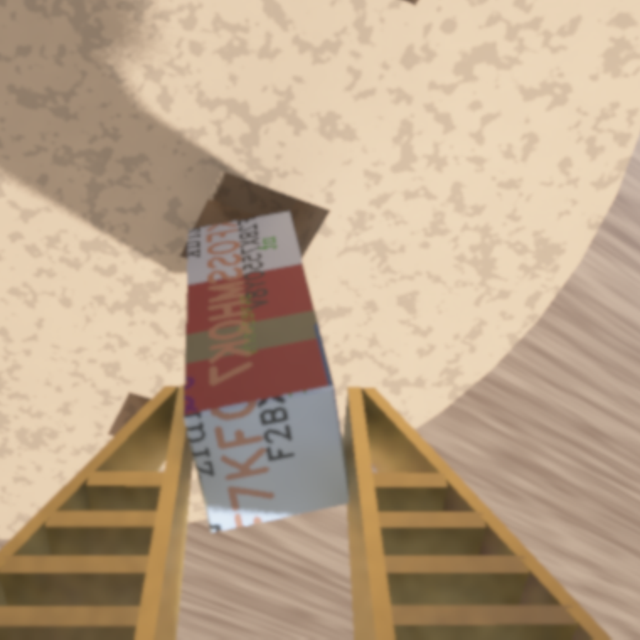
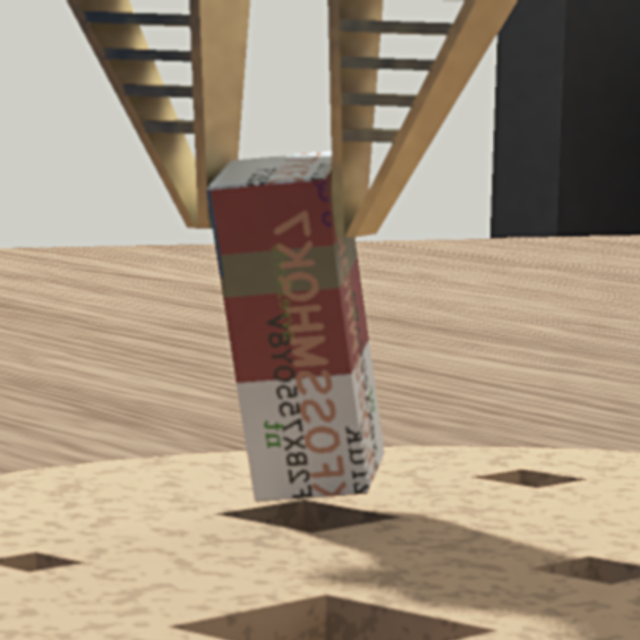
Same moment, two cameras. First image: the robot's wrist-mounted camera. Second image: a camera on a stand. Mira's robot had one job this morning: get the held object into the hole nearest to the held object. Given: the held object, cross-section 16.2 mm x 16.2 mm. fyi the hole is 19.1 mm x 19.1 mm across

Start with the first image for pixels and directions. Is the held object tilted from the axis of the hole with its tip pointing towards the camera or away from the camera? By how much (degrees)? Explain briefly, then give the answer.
If it were straight, the held object would be seen about 40° from end-on
It's seen about 28° from end-on
Its rear end leans 40 - 28 = 12° towards the camera, so its tip points away from the camera
Answer: Away, 12°
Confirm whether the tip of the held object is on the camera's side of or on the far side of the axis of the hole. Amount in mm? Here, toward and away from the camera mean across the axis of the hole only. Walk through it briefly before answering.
The first image: tip at (247, 264), hole at (253, 233)
The second image: tip at (320, 479), hole at (308, 515)
Let g be the gap along the axis, d the offset away from the first image's camera, and s the offset to the right in the first image
s ≈ -0.8 mm
In the first image it looks 5.0 mm out along the axis: 0.62 g + 0.78 d = 5.0
In the second image it looks 5.3 mm out along the axis: 0.98 g + 0.16 d + 0.07 s = 5.3
Solving: g = 5.1 mm, d = 2.4 mm
Answer: Far side, 2.4 mm
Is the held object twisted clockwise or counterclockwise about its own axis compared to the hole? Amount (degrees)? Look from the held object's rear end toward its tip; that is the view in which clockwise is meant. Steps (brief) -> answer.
Across its tip, its midline runs from (197, 273) to (296, 255)
Matched to the hole, that would run from (200, 248) to (292, 279)
So it's rolled about 32° counterclockwise
Answer: Counterclockwise, 32°
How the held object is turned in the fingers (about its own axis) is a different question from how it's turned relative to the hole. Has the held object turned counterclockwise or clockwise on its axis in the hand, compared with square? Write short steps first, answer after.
Across its tip, its midline runs from (197, 273) to (296, 255)
Square in the fingers, that would run from (196, 266) to (297, 262)
So it's rolled about 10° counterclockwise
Answer: Counterclockwise
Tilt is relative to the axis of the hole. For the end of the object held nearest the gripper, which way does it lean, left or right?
right
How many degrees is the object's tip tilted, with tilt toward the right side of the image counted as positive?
-5°
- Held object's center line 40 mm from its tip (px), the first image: (267, 429)
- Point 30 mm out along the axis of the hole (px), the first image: (246, 373)
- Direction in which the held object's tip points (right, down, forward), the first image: [-0.12, -0.32, 0.94]
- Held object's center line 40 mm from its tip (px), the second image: (281, 206)
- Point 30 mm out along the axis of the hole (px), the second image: (313, 305)
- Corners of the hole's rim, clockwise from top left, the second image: (212, 514), (304, 499), (403, 517), (312, 533)
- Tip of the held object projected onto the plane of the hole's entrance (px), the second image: (320, 513)
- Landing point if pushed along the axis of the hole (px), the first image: (248, 244)
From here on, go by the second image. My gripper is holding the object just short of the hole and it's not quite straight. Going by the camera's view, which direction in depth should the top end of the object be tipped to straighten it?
Away from the camera
